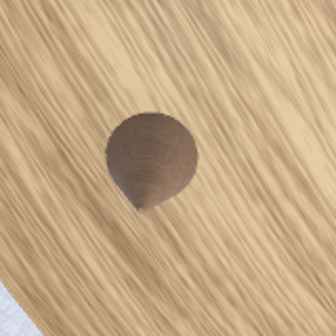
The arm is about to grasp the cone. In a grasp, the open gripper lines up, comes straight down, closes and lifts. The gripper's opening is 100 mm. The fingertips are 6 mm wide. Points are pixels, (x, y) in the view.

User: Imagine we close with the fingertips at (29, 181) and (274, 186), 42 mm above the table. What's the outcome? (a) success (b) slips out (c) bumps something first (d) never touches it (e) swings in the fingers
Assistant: a
